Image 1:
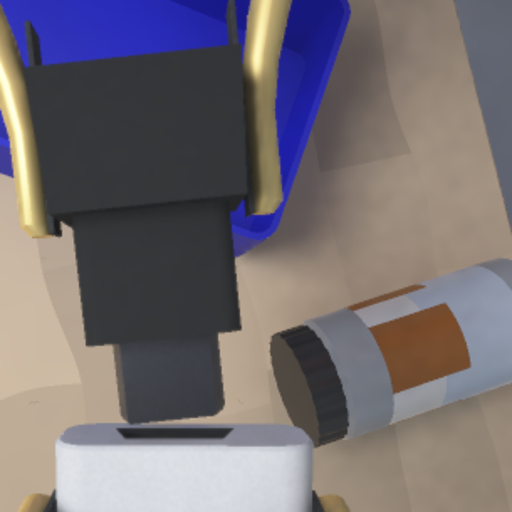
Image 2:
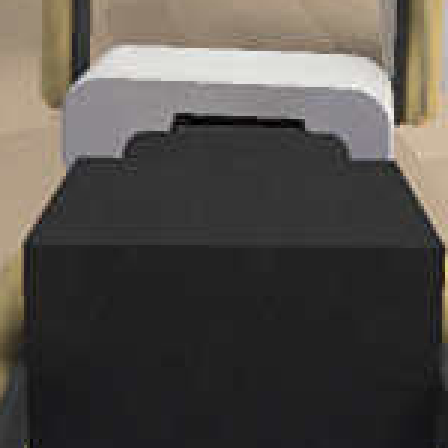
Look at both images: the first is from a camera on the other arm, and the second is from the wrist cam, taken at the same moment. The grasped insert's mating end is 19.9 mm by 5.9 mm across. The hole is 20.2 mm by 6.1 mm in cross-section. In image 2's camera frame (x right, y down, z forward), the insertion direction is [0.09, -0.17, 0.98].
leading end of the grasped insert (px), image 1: (173, 417)
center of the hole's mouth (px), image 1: (174, 433)
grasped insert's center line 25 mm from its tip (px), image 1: (158, 282)
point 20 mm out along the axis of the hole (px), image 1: (174, 326)
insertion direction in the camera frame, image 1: [0.00, 0.99, 0.11]
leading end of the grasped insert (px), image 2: (237, 147)
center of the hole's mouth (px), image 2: (238, 144)
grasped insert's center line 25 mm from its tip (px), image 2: (236, 220)
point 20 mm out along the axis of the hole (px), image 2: (220, 193)
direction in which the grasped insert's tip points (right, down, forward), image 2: [-0.01, -0.20, 0.98]
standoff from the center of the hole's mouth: 3.2 mm
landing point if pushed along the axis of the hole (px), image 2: (240, 140)
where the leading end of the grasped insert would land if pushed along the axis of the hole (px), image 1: (173, 434)
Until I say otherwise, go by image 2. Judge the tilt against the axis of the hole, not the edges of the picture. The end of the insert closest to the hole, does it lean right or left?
It leans left.
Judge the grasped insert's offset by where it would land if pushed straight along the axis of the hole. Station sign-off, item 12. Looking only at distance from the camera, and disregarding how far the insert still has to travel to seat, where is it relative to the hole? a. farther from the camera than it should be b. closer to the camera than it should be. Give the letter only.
b
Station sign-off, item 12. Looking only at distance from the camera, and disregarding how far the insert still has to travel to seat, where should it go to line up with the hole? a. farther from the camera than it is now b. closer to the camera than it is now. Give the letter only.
a
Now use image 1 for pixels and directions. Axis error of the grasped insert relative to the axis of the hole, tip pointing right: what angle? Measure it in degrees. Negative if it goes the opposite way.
+6.0
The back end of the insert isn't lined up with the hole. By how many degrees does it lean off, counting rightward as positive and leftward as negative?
-6.0°
